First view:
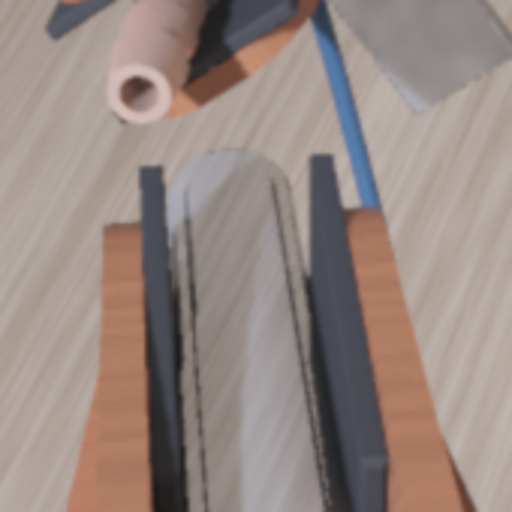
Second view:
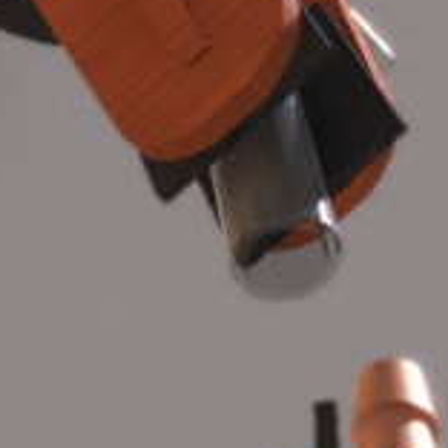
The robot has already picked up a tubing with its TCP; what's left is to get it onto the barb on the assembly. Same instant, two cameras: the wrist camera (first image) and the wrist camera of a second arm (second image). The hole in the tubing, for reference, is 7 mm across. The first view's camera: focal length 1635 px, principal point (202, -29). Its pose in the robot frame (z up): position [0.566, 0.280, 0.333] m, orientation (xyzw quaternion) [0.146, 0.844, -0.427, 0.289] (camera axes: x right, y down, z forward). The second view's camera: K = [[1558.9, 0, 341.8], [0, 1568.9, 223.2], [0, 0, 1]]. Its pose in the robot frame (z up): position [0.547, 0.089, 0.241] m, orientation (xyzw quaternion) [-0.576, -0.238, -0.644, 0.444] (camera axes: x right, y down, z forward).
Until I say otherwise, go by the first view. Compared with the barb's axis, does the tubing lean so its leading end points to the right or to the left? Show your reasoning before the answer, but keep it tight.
Leading end at (230, 200)
30 mm back along its center line: (264, 489)
If it were straight, that would be at (175, 466)
The difference has a component of 92.0 px to the right
At about 17.51 px/mm, that's 92.0 / 17.51 = 5.3 mm
Its tail end leans asin(5.3 / 30) = 10° that way, so its leading end points to the left
Answer: Left
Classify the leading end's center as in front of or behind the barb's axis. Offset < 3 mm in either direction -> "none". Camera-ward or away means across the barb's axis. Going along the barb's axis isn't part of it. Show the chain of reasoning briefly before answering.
The first view: leading end at (230, 200), barb at (139, 94)
The second view: leading end at (287, 261), barb at (389, 384)
Let g be the gap along the axis, d the offset away from the first view's camera, and s the offset to the right in the first view
s ≈ 8.9 mm
In the first view it looks 5.2 mm out along the axis: 0.47 g + 0.88 d - 0.06 s = 5.2
In the second view it looks 10.6 mm out along the axis: 0.66 g - 0.56 d + 0.5 s = 10.6
Solving: g = 10.2 mm, d = 1.1 mm
Answer: none
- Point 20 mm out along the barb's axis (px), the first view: (93, 225)
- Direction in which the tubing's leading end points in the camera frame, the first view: [-0.05, -0.43, 0.90]
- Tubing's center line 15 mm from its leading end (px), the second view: (260, 149)
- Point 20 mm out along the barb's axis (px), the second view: (374, 234)
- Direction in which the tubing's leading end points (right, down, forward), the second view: [0.19, 0.64, -0.74]
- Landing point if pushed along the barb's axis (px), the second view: (288, 342)
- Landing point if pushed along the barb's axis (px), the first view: (243, 135)
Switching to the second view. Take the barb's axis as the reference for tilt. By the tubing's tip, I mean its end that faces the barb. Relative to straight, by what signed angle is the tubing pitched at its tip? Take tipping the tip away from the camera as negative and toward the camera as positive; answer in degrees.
-6°
